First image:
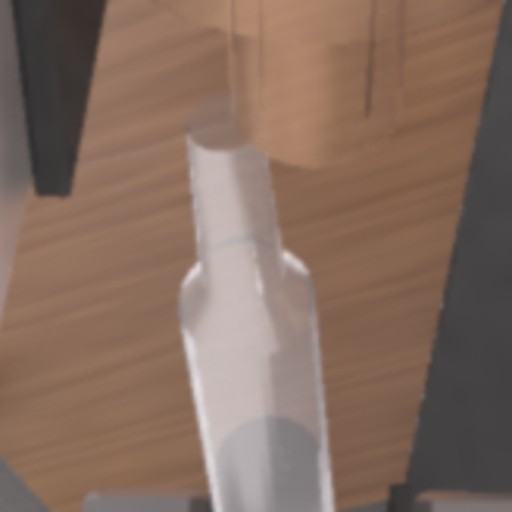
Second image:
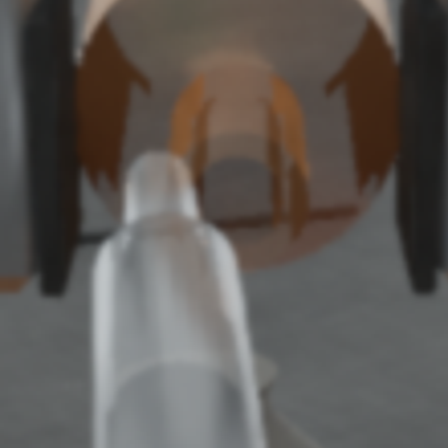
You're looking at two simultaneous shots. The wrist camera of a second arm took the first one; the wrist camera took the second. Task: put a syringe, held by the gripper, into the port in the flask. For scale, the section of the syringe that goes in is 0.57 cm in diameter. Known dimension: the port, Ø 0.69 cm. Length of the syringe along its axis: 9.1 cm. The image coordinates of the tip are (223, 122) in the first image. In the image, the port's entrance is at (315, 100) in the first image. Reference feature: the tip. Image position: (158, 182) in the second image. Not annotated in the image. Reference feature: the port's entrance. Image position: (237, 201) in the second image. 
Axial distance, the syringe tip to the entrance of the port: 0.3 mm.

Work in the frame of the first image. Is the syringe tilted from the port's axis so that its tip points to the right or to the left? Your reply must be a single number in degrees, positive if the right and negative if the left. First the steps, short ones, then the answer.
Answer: Tip at (223, 122)
30 mm back along its center line: (259, 396)
If it were straight, that would be at (234, 396)
The difference has a component of 25.6 px to the right
At about 13.7 px/mm, that's 25.6 / 13.7 = 1.9 mm
Its tail end leans asin(1.9 / 30) = 4° that way, so its tip points to the left
So: -4
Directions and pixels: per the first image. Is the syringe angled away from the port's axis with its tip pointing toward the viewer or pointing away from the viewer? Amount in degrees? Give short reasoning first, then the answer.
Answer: Tip at (223, 122)
30 mm back along its center line: (259, 396)
If it were straight, that would be at (234, 396)
The difference has a component of 1.4 px toward the viewer
At about 12.46 px/mm, that's 1.4 / 12.46 = 0.1 mm
Its tail end leans asin(0.1 / 30) = 0° that way
So: 0°
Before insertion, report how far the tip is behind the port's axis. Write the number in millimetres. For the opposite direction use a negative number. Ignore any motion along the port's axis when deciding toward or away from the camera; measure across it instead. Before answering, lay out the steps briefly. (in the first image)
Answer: The first image: tip at (223, 122), port at (315, 100)
The second image: tip at (158, 182), port at (237, 201)
Let g be the gap along the axis, d the offset away from the first image's camera, and s the offset to the right in the first image
s ≈ -5.7 mm
In the first image it looks 1.5 mm out along the axis: 0.66 g - 0.75 d - 0.03 s = 1.5
In the second image it looks -1.4 mm out along the axis: 0.36 g + 0.93 d + 0.03 s = -1.4
Solving: g = 0.4 mm, d = -1.5 mm
So: -1.5
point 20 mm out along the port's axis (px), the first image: (313, 293)
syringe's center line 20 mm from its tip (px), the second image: (167, 291)
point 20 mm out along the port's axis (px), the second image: (236, 313)
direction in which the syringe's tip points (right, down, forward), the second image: [-0.05, -0.53, 0.85]
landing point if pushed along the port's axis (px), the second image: (158, 180)
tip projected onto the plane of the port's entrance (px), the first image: (223, 119)
